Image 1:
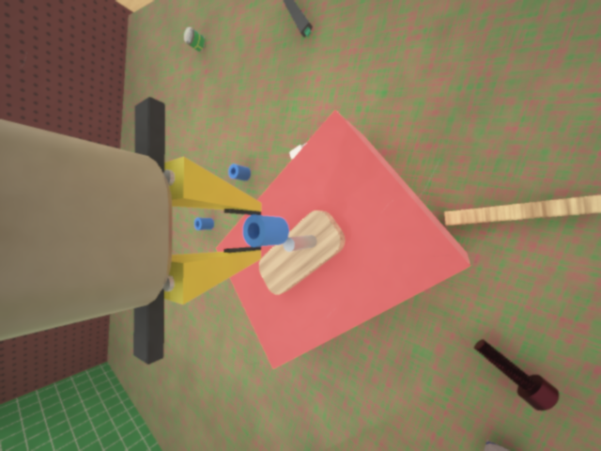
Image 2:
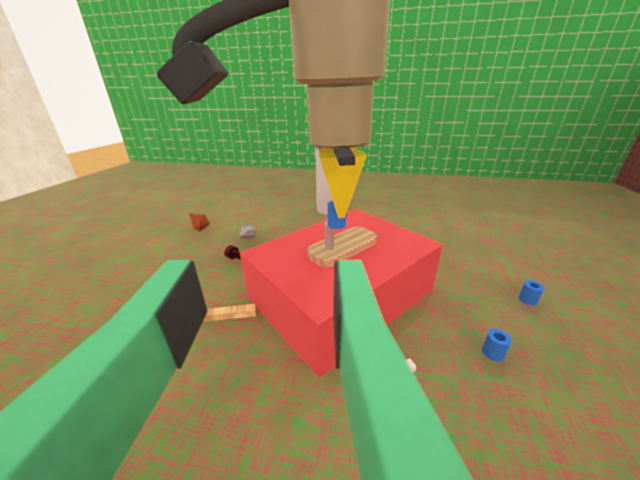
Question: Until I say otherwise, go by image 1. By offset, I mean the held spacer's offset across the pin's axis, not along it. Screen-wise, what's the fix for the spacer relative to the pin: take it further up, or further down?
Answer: Take it further down on the screen.

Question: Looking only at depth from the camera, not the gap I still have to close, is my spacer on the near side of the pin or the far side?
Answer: It's on the far side.

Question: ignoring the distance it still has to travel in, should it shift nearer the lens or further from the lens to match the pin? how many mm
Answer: nearer the lens, 5 mm

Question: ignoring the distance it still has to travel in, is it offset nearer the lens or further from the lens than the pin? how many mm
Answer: further from the lens, 5 mm
